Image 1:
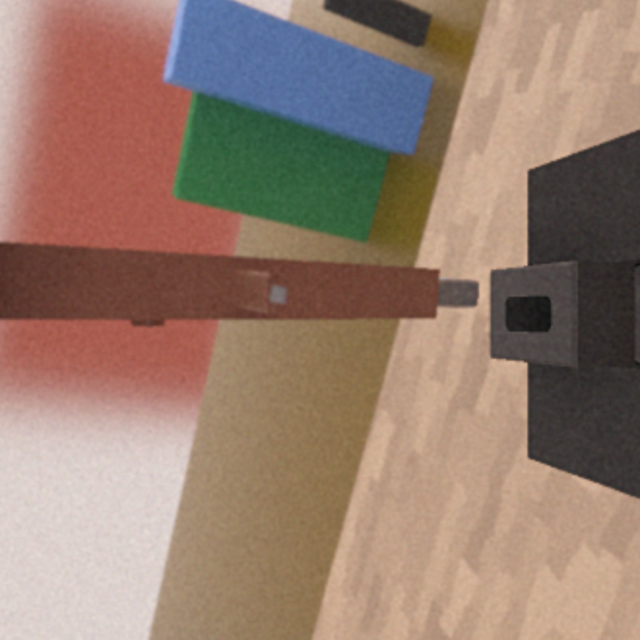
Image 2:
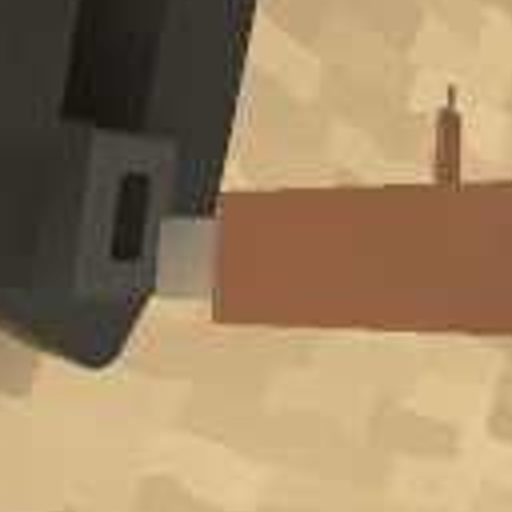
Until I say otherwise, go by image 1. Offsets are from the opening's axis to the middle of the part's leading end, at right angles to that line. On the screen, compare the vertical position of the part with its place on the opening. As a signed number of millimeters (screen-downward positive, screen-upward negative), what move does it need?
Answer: +2.1 mm

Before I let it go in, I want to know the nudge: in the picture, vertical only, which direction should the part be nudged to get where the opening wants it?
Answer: Down

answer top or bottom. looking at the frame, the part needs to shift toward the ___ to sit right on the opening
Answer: bottom

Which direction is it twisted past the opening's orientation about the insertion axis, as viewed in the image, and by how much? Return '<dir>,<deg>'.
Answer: clockwise,6

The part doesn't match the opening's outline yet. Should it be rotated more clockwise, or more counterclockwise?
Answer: It should be rotated more counterclockwise.

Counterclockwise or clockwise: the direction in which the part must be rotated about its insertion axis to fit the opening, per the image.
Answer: counterclockwise

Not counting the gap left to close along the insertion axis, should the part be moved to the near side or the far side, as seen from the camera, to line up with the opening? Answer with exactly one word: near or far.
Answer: near

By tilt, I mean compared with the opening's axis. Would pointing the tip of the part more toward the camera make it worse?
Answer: No

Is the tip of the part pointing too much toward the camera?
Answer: No

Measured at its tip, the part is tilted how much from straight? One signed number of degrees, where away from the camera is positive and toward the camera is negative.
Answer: +11°
